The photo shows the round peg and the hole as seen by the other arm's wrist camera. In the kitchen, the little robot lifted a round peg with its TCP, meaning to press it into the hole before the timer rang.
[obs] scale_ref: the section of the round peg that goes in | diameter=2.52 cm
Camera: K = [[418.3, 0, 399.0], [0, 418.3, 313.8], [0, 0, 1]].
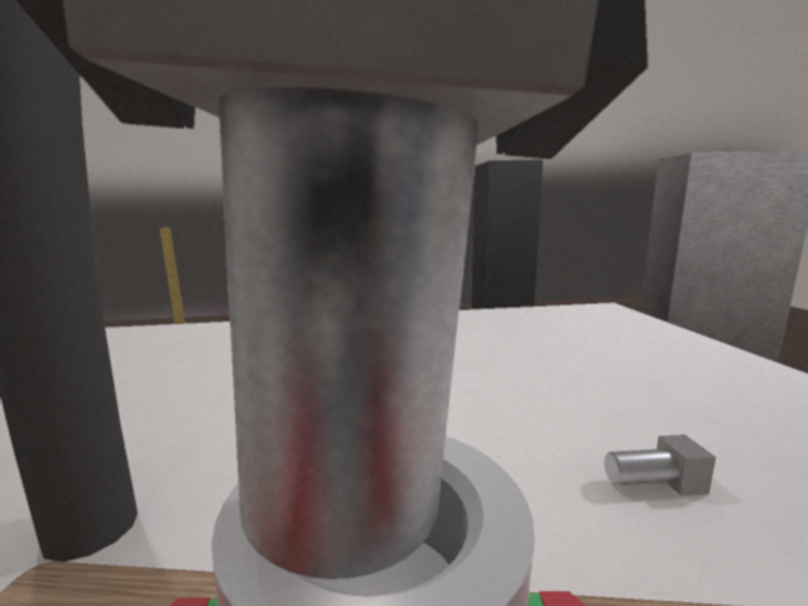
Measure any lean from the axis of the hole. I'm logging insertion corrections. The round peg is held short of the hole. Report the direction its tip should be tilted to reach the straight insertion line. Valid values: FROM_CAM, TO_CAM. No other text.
TO_CAM

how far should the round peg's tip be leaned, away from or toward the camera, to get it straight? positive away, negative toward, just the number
-2°

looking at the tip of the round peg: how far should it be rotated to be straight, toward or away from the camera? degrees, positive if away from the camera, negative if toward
-2°

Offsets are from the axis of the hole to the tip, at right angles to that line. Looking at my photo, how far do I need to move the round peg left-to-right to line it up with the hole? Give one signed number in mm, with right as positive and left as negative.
+4.8 mm

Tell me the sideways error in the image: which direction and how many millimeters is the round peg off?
Left, 4.8 mm

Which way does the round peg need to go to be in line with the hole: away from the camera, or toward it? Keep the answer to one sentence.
It needs to go away from the camera.

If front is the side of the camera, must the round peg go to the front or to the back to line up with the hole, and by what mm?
To the back, 4.2 mm.

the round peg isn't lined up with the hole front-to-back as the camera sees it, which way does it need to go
back, away from the camera

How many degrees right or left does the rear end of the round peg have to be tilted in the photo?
3° left.
